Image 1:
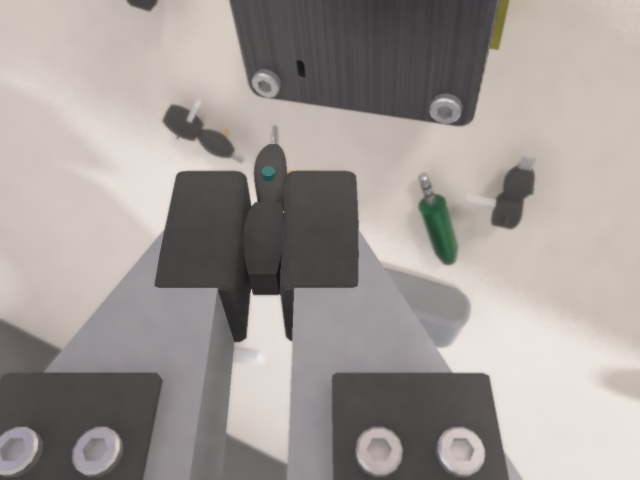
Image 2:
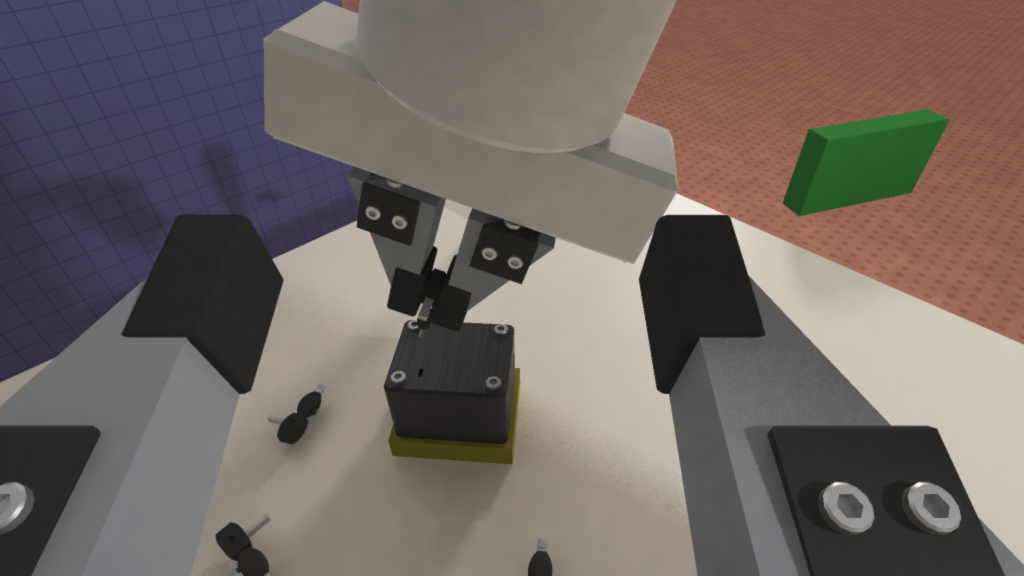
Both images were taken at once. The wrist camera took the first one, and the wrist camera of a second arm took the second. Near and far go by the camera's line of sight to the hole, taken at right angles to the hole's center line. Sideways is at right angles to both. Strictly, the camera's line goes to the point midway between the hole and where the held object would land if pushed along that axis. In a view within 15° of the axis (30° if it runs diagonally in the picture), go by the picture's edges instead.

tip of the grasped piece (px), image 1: (275, 133)
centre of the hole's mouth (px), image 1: (300, 69)
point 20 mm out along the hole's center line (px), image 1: (264, 136)
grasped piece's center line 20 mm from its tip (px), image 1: (268, 223)
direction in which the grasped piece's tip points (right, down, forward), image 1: [0.00, -0.82, 0.58]
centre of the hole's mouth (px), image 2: (420, 372)
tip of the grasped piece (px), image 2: (421, 334)
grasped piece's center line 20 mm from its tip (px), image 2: (431, 297)
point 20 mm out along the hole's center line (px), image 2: (413, 337)
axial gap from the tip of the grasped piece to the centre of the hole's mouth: 20.3 mm
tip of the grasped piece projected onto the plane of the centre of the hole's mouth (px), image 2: (427, 369)
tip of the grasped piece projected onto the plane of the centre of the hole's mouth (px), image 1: (311, 64)
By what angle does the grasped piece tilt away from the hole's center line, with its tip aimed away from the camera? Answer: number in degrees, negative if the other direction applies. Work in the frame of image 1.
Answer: 8
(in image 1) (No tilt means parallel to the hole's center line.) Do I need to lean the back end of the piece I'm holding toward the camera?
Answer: No.
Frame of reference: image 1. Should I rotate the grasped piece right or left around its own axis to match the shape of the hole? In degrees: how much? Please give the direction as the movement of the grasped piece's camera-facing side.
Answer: left, 5 deg
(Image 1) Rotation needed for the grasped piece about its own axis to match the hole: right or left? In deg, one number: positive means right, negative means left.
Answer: -5
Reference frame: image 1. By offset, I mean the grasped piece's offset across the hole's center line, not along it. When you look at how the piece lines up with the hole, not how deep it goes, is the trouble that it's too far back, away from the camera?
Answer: No
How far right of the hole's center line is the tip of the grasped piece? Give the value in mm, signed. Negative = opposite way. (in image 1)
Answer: 1.4
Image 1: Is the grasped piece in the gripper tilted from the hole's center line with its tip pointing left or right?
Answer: left
